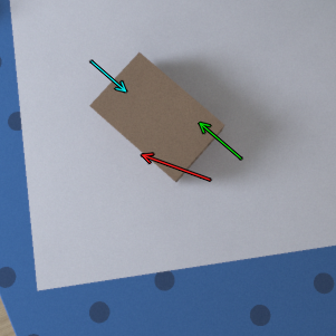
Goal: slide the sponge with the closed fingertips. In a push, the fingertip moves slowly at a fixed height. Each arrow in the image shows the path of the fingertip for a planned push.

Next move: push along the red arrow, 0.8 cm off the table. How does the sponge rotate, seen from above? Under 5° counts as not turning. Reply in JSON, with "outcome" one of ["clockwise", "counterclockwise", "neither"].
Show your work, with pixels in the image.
The push goes from (209, 179) to (142, 155).
In the image, it goes mostly left.
The center of mass is at (158, 118).
The push's line passes below the center of mass.
Pushing left, below the center of mass, turns it clockwise.
Answer: {"outcome": "clockwise"}
